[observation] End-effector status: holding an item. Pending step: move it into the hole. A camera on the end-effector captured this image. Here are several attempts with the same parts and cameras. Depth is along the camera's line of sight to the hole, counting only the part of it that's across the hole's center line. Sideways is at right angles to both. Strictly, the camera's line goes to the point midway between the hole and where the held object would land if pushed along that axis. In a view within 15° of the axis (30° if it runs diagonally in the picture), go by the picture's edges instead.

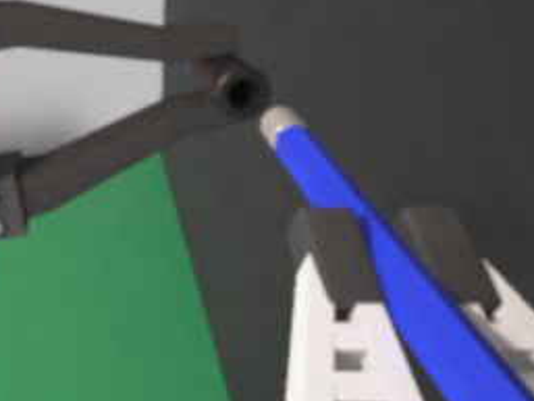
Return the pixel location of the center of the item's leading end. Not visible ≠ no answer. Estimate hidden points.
[277, 121]
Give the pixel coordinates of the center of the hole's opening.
[244, 94]
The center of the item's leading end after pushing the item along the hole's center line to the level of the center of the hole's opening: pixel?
[244, 93]

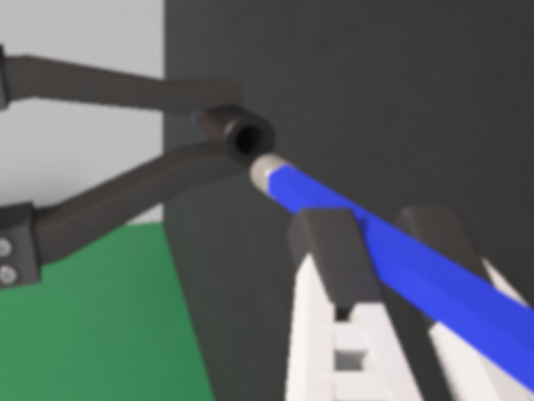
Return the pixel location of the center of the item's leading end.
[267, 171]
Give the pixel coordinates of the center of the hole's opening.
[250, 140]
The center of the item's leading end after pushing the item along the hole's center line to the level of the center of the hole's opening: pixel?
[229, 143]

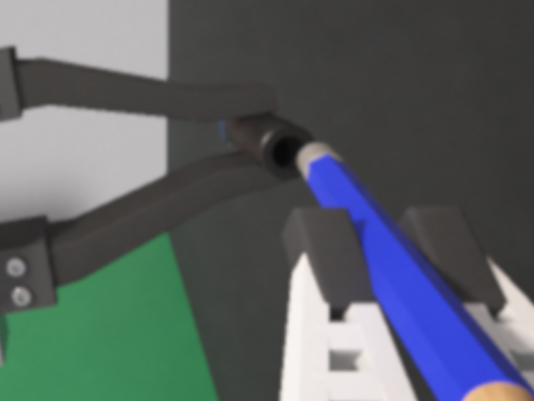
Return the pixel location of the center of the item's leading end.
[316, 159]
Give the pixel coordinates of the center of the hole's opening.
[288, 152]
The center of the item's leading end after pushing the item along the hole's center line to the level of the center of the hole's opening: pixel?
[290, 144]

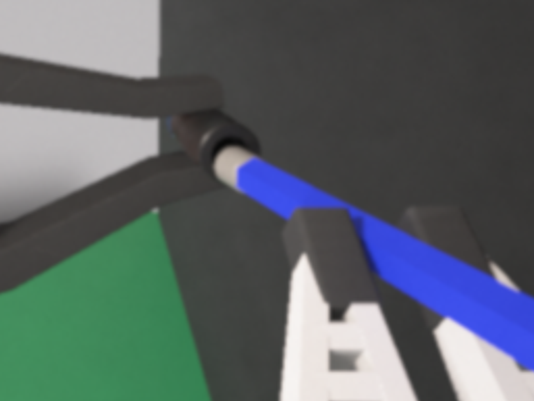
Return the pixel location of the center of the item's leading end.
[230, 163]
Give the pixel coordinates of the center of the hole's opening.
[230, 154]
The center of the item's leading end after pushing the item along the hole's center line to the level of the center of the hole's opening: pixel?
[228, 162]

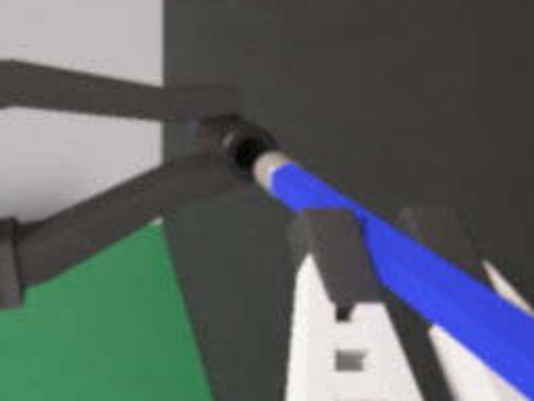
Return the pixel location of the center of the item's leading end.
[271, 169]
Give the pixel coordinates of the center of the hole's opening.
[250, 154]
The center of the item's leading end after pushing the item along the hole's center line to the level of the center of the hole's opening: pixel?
[250, 154]

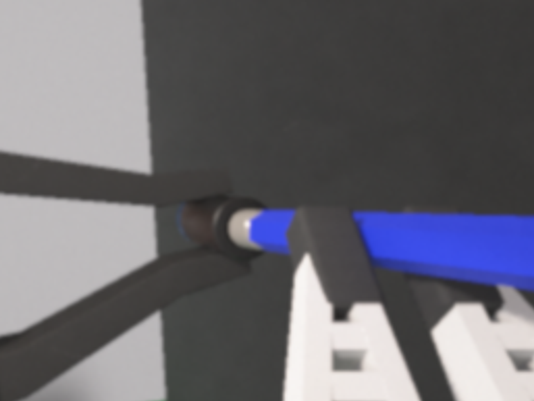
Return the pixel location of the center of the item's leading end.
[244, 228]
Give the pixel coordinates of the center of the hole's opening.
[244, 228]
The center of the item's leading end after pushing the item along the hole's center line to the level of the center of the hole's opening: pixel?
[244, 228]
